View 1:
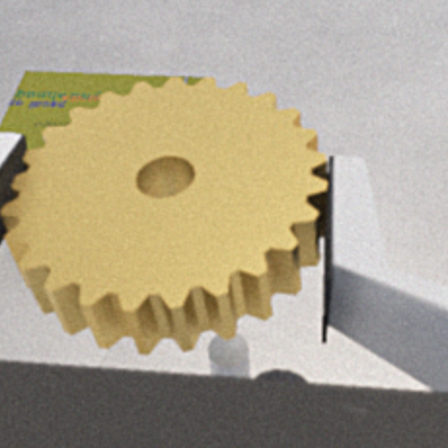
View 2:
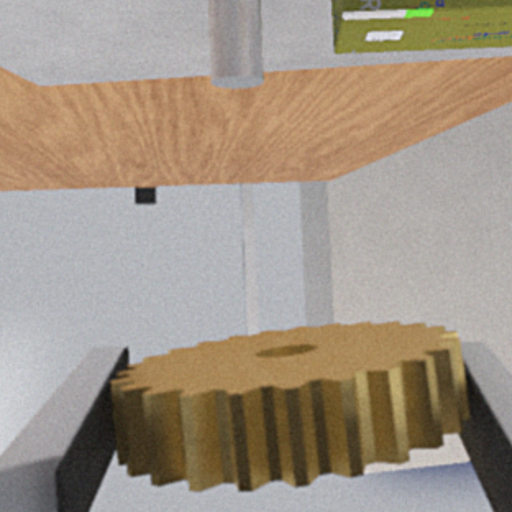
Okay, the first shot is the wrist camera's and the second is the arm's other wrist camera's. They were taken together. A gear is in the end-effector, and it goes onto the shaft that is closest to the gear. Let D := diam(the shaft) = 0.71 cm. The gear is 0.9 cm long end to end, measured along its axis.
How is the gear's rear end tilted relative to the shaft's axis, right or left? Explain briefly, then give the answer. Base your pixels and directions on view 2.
Leading end at (286, 350)
10 mm back along its center line: (295, 432)
If it were straight, that would be at (290, 433)
The difference has a component of 5.3 px right
At about 8.08 px/mm, that's 5.3 / 8.08 = 0.7 mm
Its rear end leans asin(0.7 / 10) = 4° that way, so its leading end points left
Answer: Right
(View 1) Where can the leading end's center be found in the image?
(176, 222)
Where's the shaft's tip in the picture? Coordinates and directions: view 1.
(228, 348)
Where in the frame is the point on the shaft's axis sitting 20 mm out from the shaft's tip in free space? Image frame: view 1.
(220, 277)
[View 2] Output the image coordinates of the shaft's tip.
(237, 82)
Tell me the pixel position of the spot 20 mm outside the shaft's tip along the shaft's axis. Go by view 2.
(243, 233)
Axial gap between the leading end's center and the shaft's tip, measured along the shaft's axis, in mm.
34.9 mm
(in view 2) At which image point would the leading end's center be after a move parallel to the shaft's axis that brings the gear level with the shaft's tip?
(274, 77)
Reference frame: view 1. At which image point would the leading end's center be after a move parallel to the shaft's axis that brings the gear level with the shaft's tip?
(197, 358)
